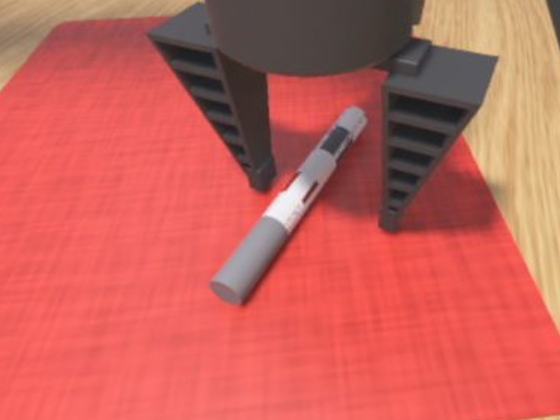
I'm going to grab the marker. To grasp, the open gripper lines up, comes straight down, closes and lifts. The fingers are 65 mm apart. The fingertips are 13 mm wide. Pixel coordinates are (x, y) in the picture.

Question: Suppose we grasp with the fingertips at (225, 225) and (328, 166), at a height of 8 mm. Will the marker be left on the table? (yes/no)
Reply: yes
